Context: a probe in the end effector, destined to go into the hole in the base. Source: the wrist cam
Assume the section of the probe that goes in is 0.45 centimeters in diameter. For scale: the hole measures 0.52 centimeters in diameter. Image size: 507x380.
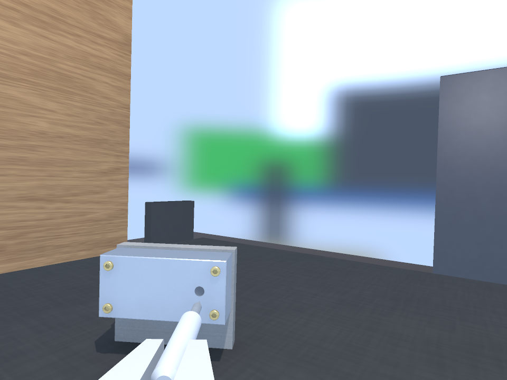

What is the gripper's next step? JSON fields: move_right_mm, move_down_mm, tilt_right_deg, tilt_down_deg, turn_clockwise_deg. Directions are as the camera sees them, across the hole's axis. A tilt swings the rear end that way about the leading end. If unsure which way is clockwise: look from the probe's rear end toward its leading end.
{"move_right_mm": -0.4, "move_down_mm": -5.0, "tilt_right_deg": -5, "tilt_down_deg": 0, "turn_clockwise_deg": 0}
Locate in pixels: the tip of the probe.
(199, 302)
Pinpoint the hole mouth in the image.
(199, 291)
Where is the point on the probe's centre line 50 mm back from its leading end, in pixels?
(177, 353)
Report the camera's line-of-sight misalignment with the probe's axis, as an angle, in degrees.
22°
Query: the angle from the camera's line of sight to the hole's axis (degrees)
23°
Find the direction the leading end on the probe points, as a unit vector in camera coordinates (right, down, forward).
[-0.01, -0.02, 1.00]
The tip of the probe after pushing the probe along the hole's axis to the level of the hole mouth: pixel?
(200, 300)
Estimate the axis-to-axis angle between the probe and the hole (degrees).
5°
